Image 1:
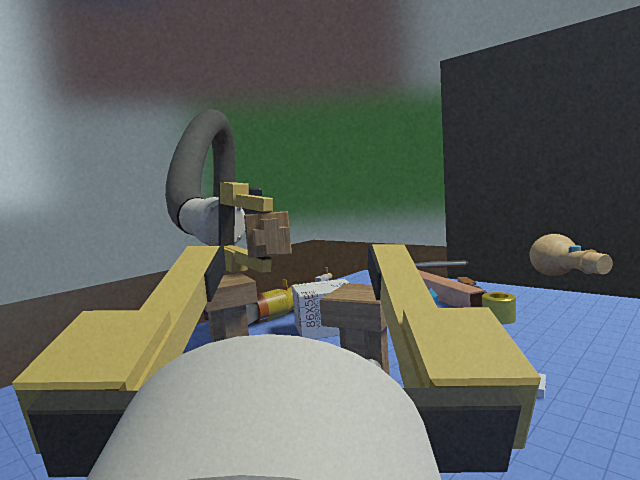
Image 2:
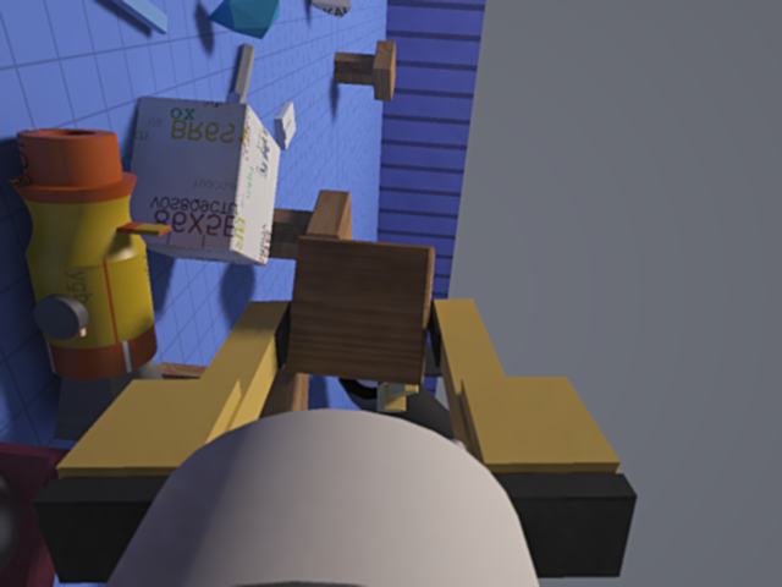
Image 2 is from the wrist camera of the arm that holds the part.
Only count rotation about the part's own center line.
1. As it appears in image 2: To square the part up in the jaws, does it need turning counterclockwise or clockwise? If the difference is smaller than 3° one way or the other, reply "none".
counterclockwise

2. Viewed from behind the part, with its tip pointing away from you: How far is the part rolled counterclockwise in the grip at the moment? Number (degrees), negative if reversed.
-6

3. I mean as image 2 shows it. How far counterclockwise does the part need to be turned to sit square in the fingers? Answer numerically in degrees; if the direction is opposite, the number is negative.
6

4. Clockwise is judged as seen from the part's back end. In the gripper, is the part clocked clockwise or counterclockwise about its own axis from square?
clockwise
